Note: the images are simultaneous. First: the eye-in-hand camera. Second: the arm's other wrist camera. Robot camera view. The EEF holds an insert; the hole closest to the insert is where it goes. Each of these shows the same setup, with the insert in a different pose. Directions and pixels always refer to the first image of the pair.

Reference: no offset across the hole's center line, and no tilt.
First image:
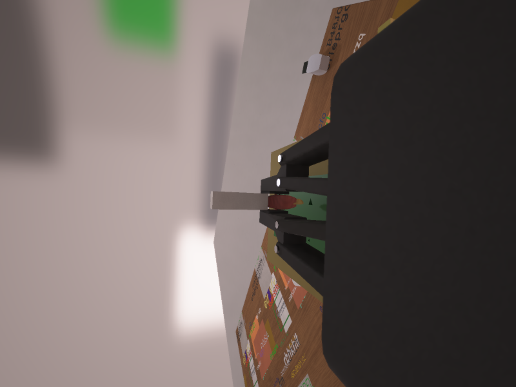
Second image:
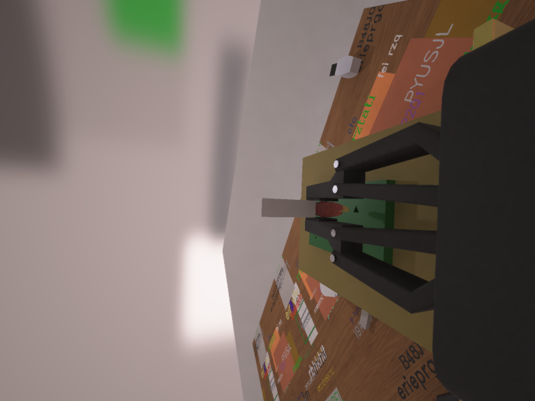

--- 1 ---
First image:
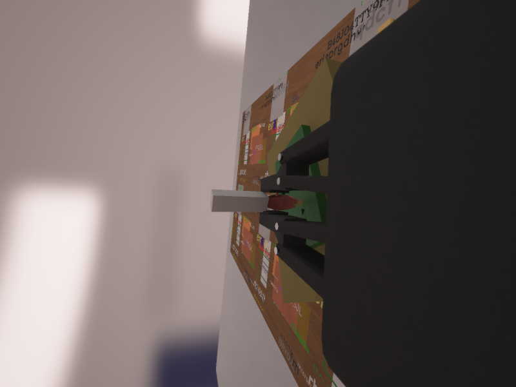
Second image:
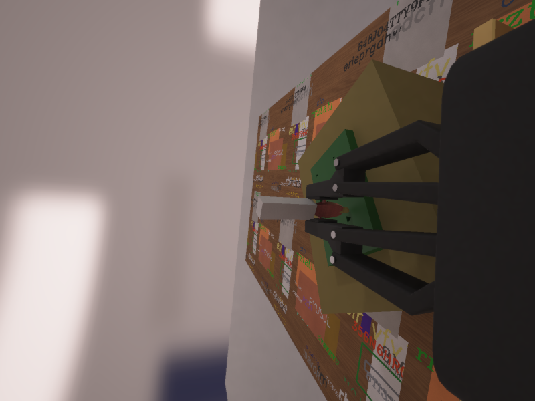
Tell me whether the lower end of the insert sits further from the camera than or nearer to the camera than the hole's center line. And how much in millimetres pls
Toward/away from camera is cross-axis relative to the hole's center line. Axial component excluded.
nearer, 1.1 mm
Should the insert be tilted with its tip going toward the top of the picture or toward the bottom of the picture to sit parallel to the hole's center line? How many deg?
down, 2°
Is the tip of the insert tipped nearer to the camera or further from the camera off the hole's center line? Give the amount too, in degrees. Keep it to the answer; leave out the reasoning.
further, 1°
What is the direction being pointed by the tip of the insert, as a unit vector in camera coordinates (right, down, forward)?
[0.94, 0.04, 0.34]
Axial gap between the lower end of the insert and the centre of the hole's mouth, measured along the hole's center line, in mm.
0.8 mm

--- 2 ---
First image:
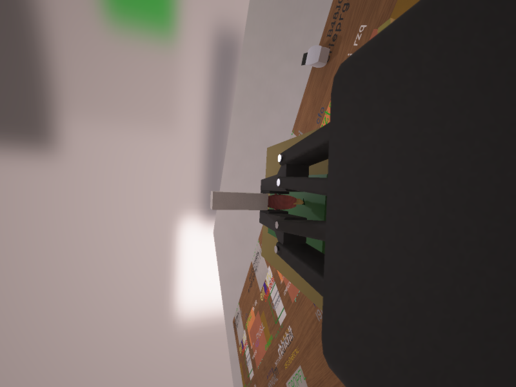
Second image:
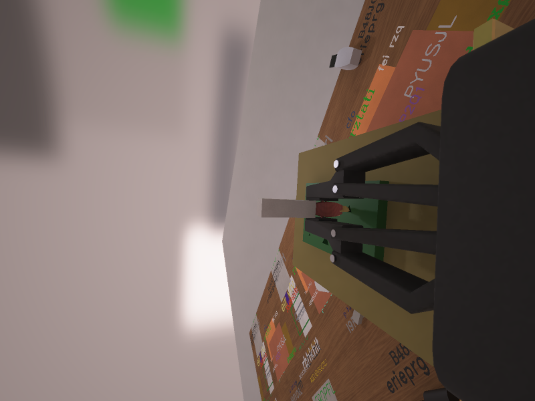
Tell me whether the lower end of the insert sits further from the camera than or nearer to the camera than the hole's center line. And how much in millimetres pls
further, 0.2 mm
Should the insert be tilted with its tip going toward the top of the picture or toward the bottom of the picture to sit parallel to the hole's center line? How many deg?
0°
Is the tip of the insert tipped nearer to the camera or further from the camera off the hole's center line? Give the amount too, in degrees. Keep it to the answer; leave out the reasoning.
0°
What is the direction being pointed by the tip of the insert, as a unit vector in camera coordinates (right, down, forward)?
[0.94, 0.04, 0.34]
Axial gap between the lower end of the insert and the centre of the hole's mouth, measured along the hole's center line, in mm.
0.2 mm

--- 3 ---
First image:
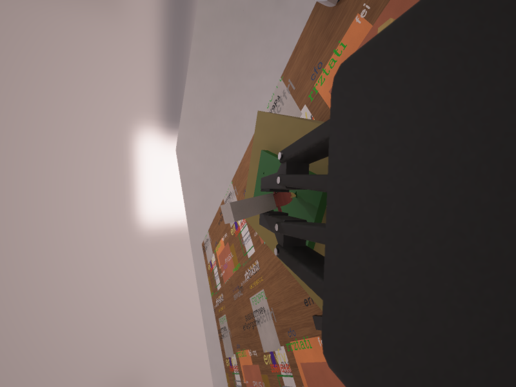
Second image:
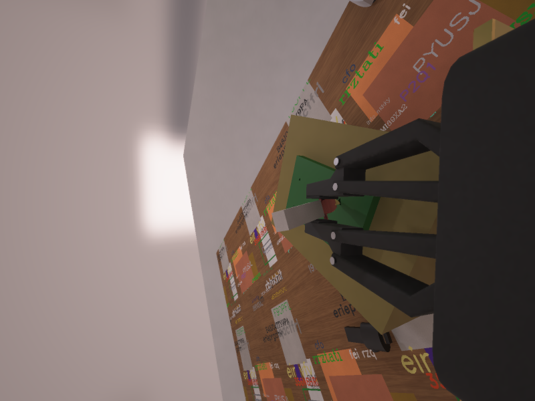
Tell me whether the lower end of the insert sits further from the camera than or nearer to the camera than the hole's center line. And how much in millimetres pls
further, 0.1 mm
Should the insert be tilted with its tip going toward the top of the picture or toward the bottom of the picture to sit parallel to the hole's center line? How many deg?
down, 8°
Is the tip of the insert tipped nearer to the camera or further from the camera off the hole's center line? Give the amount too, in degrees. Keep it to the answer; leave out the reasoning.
further, 16°
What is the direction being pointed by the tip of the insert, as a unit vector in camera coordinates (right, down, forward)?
[0.69, -0.16, 0.71]
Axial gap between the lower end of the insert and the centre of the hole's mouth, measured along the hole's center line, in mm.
0.5 mm
